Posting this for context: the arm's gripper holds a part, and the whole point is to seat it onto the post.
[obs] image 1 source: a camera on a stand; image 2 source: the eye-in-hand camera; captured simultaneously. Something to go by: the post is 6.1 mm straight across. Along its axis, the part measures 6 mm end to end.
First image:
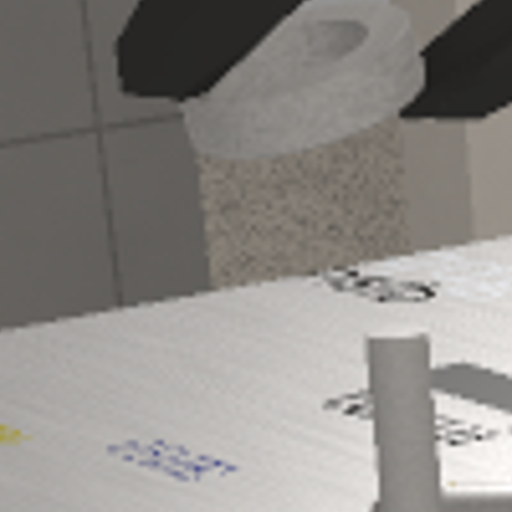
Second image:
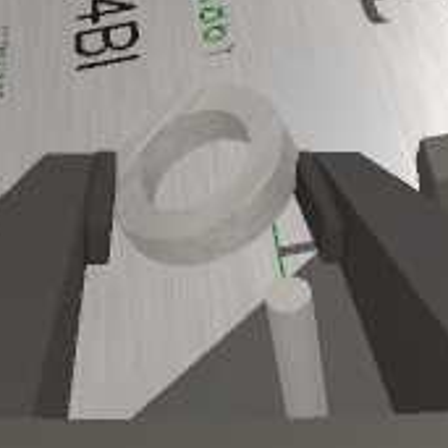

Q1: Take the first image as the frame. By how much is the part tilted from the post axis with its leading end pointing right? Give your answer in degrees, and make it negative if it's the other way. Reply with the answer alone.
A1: 11
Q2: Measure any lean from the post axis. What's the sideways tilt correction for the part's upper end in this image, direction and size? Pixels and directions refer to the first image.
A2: Right, 11°
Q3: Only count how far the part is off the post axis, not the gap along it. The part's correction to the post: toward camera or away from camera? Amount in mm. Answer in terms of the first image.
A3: Away from camera, 3.3 mm.
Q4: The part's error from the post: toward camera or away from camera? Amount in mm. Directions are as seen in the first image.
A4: Toward camera, 3.3 mm.
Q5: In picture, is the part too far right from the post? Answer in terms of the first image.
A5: No
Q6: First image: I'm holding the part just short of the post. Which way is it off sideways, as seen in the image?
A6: Left.
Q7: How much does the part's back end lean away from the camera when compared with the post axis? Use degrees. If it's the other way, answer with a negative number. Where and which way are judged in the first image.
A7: -10
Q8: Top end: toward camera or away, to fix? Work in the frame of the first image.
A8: away
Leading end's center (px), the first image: [309, 109]
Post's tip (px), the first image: [396, 331]
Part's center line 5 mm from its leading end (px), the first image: [293, 57]
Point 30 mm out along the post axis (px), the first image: [366, 6]
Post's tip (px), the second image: [288, 294]
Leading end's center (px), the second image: [209, 187]
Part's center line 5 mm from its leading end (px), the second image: [192, 161]
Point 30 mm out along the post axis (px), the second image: [259, 124]
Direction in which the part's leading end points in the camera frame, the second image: [0.43, 0.66, 0.62]
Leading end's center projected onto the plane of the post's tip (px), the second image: [235, 303]
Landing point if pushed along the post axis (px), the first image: [332, 344]
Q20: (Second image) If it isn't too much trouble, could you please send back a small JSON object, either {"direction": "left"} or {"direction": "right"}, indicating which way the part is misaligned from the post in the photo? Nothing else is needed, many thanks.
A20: {"direction": "left"}
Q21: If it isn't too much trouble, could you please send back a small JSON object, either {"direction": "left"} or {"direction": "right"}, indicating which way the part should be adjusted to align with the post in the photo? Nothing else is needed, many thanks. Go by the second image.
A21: {"direction": "right"}
